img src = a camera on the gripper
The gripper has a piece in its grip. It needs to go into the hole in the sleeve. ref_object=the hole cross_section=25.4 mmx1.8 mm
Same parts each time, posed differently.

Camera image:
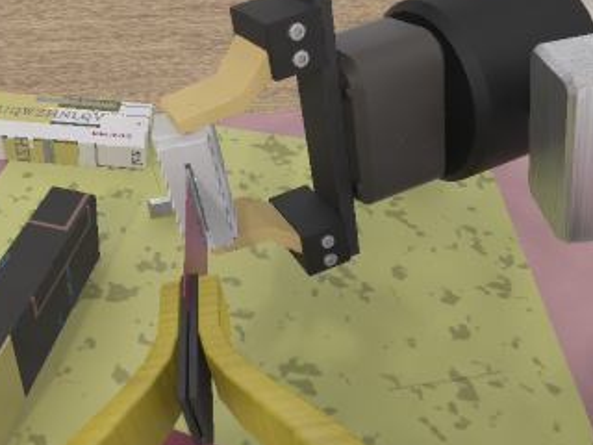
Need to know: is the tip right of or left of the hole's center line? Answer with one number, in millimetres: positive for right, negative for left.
0.0

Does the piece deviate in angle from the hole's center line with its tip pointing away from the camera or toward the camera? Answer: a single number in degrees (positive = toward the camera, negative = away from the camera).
0

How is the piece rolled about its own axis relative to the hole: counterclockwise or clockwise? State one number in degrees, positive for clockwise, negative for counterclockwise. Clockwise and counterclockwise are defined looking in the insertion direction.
0

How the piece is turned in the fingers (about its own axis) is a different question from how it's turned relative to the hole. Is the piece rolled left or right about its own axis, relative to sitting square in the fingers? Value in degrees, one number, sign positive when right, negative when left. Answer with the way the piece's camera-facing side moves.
0

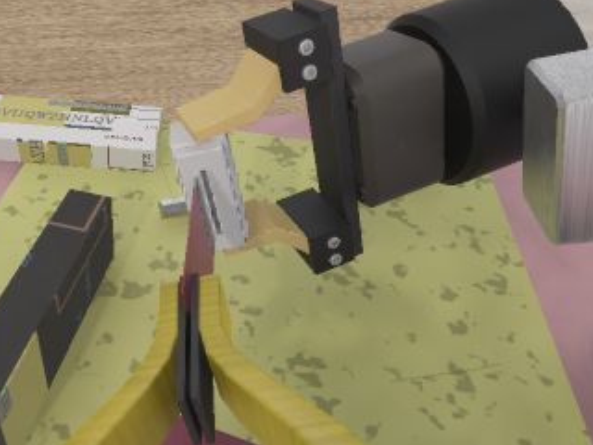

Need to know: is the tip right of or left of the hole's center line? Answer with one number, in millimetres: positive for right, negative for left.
-2.0

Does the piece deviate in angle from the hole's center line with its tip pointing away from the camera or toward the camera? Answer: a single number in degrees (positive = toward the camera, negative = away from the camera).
-2

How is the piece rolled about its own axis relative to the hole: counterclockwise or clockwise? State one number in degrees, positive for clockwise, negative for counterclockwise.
0

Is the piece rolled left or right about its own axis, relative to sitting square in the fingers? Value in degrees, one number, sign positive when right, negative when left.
0

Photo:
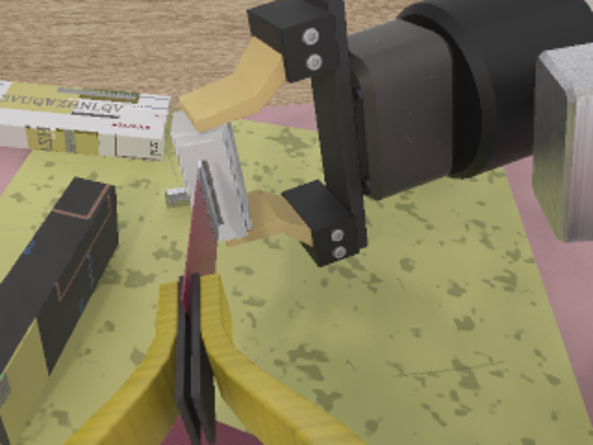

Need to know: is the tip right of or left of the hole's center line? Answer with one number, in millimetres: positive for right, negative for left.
-1.1

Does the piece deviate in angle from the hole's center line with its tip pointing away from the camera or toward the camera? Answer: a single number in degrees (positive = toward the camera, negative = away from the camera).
+2

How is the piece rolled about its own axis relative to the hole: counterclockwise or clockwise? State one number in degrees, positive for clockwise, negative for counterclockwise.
0

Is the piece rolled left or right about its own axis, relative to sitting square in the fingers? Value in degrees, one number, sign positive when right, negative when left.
0

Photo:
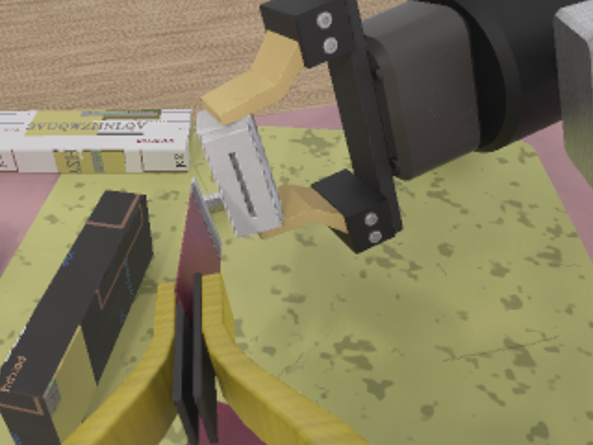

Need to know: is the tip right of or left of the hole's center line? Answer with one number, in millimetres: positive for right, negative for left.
-11.6

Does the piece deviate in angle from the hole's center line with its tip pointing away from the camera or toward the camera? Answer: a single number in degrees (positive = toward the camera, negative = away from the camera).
-3

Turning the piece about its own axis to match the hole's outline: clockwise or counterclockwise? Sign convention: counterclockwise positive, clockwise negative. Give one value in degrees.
-1

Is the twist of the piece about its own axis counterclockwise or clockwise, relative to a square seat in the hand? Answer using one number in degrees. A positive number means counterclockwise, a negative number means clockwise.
+7

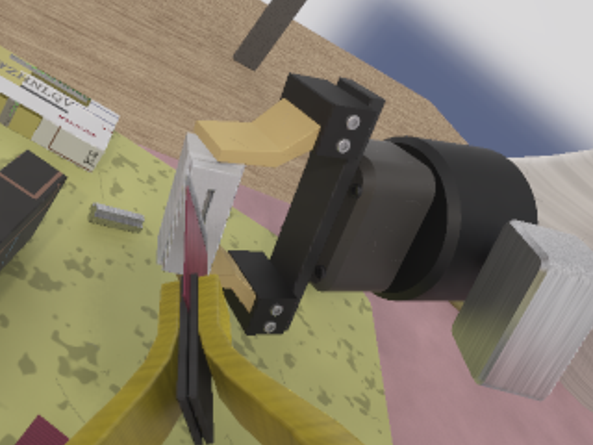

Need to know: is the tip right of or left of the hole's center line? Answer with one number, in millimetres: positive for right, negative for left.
-0.3

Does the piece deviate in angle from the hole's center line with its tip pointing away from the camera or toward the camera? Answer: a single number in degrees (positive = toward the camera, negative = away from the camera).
+4

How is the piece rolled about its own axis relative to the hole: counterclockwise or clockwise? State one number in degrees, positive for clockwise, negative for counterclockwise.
-29

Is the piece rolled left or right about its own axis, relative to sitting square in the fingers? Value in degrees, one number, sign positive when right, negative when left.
0

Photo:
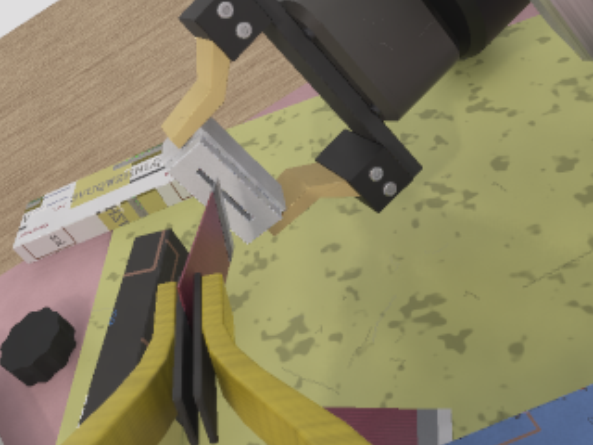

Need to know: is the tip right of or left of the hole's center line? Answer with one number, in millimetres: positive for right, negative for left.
-0.2

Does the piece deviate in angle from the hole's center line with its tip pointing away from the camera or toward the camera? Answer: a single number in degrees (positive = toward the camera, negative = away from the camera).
-4

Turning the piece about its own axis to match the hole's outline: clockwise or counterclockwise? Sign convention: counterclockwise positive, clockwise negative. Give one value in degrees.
+31

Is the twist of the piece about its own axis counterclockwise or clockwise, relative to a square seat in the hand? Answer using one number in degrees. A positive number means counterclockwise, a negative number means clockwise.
0

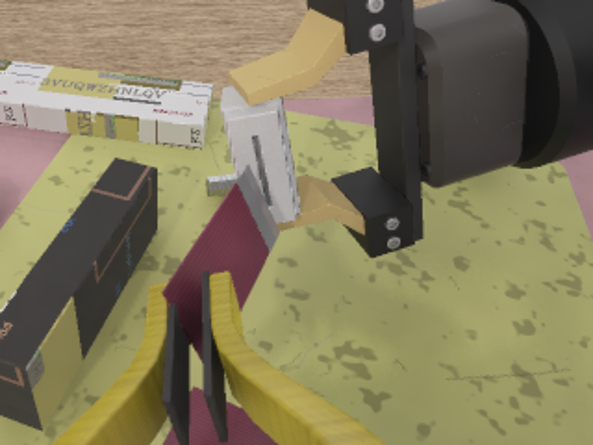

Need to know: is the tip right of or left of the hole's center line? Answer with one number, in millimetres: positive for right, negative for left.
+0.3

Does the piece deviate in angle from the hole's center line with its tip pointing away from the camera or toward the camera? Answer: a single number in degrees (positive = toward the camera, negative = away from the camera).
+2

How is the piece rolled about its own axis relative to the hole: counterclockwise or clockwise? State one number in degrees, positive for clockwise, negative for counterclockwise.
-13

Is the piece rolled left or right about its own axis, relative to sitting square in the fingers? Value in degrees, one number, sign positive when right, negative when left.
-13

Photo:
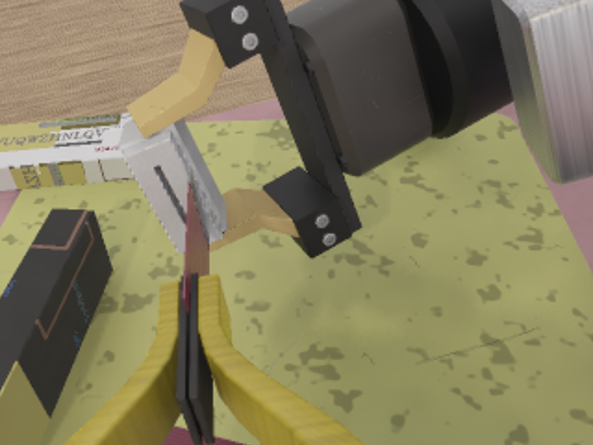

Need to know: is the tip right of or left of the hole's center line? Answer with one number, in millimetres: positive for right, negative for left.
+7.4

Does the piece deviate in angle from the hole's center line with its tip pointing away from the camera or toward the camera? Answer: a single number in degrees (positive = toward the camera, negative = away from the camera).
+2

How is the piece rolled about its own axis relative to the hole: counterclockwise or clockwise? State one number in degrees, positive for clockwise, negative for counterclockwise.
+11

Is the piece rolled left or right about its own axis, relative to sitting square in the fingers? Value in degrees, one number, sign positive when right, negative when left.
0
